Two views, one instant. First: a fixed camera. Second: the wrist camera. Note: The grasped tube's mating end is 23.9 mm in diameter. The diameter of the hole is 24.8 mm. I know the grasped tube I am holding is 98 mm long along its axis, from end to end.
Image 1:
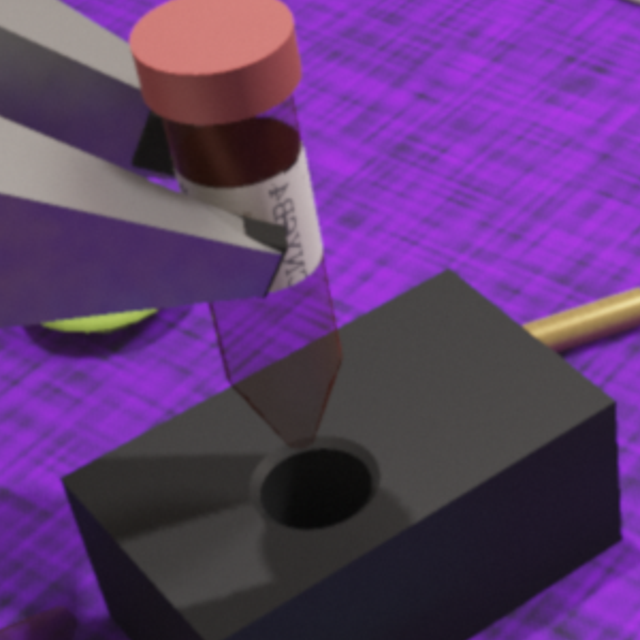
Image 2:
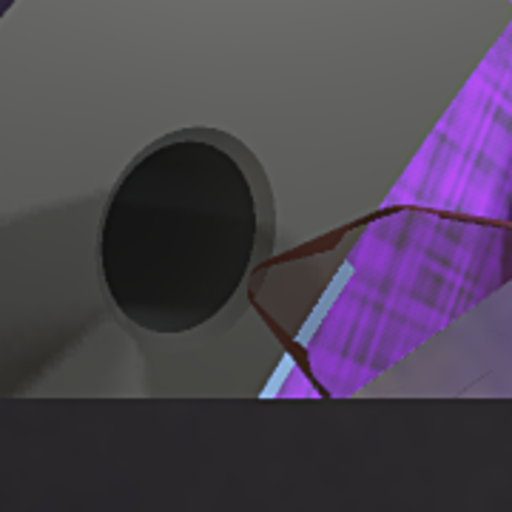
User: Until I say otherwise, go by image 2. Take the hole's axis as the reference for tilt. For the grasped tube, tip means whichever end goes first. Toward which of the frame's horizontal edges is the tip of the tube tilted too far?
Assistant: Toward the bottom edge
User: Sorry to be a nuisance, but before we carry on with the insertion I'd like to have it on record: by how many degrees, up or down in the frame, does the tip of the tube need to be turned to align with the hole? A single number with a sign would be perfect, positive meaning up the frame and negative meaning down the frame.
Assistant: +2°
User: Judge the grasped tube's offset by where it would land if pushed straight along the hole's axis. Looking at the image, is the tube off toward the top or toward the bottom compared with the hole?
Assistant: It's off toward the bottom of the image.
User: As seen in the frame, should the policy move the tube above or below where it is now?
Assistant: Above
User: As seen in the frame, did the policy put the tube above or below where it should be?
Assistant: Below
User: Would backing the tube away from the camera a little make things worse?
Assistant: Yes
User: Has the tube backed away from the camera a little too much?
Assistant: Yes
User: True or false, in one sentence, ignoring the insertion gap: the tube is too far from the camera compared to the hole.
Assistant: True, it is too far from the camera.
